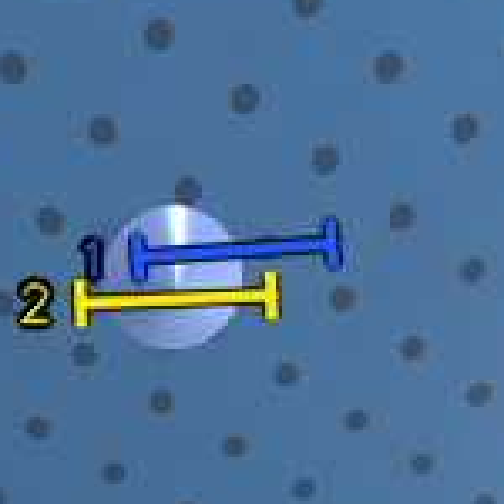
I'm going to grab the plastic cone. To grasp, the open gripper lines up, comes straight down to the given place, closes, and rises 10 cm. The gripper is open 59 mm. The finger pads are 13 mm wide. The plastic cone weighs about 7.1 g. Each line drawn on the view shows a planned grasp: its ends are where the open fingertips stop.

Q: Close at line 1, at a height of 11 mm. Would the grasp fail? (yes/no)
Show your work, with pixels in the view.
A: Open fingertips: (138, 257) and (331, 243)
Way in: clear.
The fingers overlap it by 3 mm from their tips.
They only catch its edge, so the first finger pushes it aside.
Answer: yes
